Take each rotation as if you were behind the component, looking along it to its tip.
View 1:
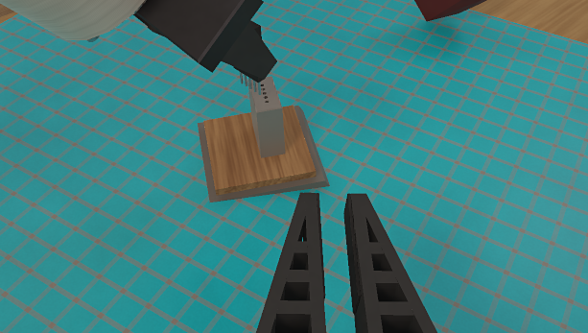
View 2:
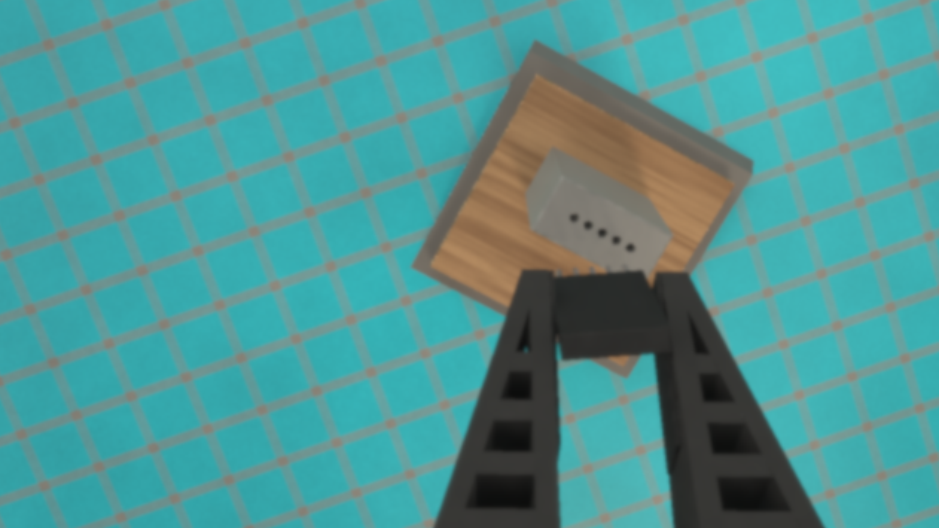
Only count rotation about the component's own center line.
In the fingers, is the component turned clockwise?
no
